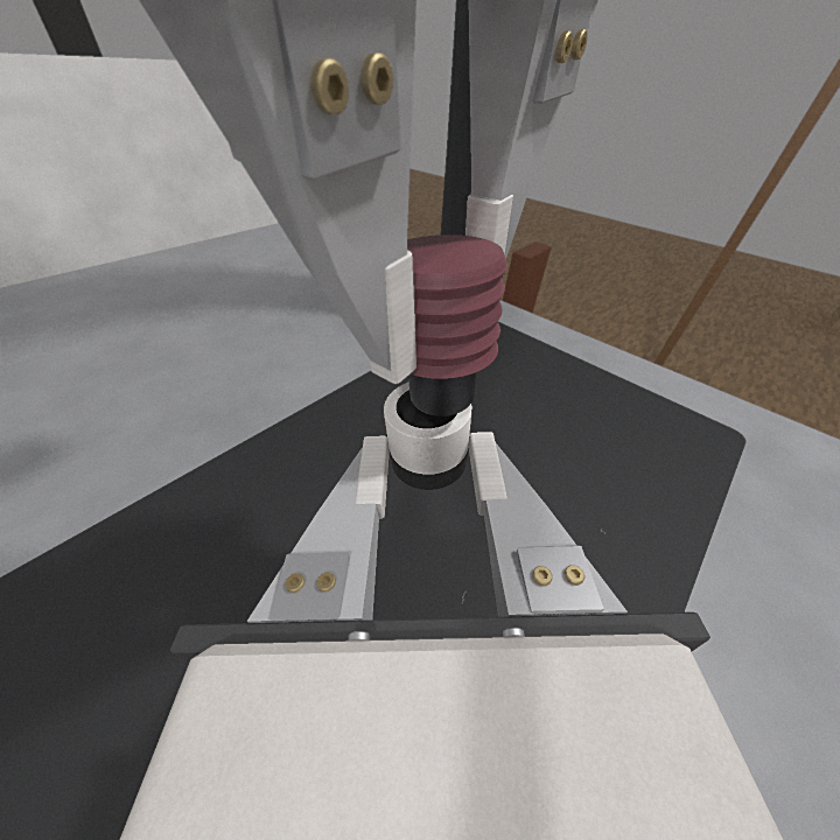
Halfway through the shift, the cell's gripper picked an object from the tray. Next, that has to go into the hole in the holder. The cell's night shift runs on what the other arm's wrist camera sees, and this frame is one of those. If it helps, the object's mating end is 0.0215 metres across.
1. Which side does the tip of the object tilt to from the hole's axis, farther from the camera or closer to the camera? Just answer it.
Closer

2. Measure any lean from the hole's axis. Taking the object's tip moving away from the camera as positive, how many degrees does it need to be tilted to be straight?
4°

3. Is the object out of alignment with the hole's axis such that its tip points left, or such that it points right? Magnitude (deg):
1 degree right

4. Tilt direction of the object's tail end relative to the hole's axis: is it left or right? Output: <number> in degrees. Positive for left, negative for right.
1

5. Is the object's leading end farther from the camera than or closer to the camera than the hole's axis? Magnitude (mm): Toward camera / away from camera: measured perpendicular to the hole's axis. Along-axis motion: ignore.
4 mm closer

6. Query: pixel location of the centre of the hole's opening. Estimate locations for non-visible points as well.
(427, 405)

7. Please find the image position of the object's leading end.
(442, 396)

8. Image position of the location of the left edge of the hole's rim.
(397, 406)

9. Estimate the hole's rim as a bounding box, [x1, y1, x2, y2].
[397, 386, 457, 427]

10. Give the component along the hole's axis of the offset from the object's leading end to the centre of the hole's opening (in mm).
8

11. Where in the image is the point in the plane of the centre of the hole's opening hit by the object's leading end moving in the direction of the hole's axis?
(441, 414)

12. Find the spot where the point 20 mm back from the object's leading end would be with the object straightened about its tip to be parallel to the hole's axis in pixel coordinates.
(442, 345)
